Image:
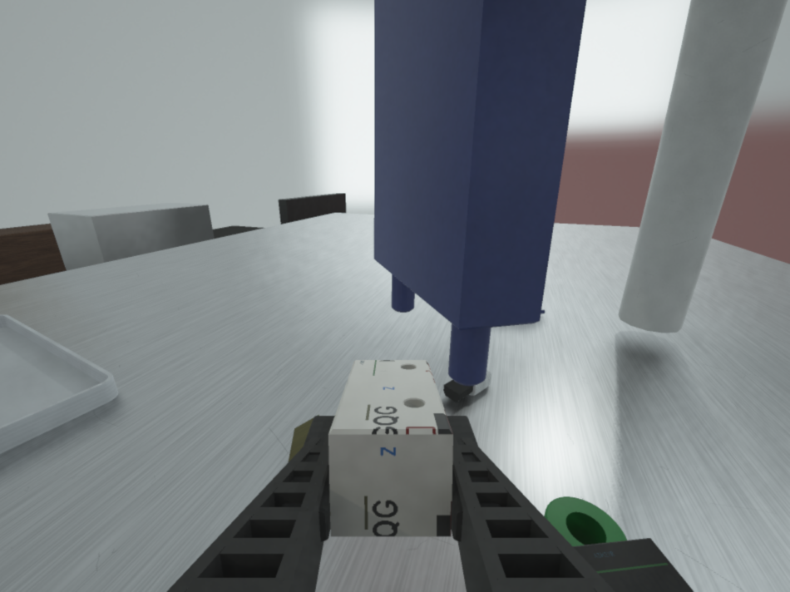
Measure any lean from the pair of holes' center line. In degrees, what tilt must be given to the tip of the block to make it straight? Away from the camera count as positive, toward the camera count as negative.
-9°
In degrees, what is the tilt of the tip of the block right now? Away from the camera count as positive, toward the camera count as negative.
+9°
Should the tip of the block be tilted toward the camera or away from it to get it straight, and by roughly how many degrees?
Toward the camera, 9°
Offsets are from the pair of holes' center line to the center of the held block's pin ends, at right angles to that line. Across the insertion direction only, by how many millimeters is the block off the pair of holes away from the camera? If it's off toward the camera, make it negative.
-41.5 mm
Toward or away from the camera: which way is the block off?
Toward the camera
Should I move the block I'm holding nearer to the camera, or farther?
I should move it farther.
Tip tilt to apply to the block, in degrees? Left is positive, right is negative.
-2°
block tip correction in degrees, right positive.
2
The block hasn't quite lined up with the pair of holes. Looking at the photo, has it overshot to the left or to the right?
It has overshot to the right.
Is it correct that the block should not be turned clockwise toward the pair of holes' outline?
No
